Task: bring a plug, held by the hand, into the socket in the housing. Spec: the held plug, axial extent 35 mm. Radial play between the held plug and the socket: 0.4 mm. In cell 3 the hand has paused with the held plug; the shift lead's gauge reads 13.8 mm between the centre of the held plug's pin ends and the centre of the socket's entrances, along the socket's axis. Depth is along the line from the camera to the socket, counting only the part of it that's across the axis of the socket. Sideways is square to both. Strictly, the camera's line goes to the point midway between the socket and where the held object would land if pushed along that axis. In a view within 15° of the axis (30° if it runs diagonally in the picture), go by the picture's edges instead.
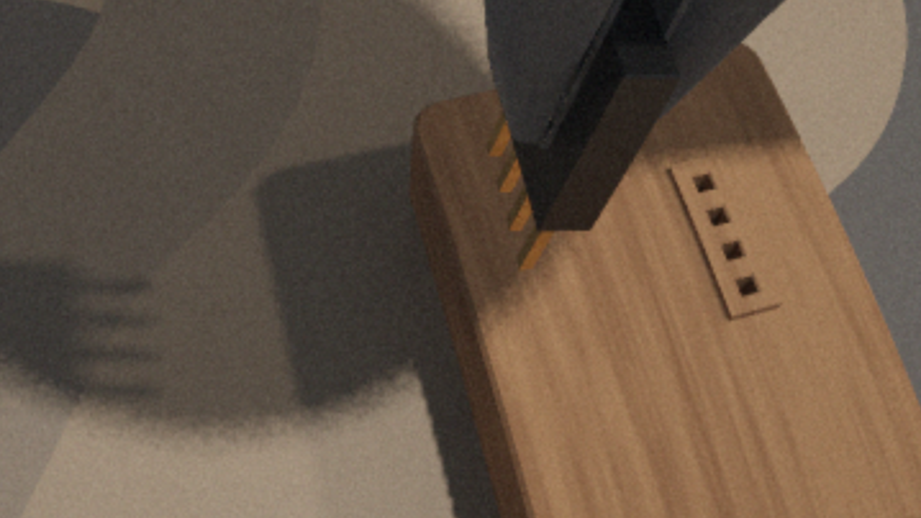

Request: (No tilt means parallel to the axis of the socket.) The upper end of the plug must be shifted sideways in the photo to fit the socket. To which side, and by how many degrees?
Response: Left, 11°

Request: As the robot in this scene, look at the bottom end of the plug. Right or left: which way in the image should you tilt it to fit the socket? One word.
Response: right

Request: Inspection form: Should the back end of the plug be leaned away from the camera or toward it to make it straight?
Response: The back end should be leaned 7° toward the camera.

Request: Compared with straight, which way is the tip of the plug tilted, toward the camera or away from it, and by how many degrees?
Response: Toward the camera, 7°

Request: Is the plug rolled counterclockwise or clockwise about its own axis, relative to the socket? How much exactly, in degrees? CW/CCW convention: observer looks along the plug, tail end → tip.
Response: 4 deg clockwise

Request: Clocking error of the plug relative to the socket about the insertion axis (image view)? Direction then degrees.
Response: CW 4 deg

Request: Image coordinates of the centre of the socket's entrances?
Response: (725, 232)

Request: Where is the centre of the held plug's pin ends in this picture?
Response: (508, 205)

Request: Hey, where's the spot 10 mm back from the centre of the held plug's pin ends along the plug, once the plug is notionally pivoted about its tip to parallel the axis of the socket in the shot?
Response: (517, 154)

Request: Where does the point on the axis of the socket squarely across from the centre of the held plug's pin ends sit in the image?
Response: (751, 167)

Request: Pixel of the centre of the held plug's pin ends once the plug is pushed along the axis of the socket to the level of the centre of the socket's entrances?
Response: (497, 268)

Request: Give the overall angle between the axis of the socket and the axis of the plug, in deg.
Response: 13
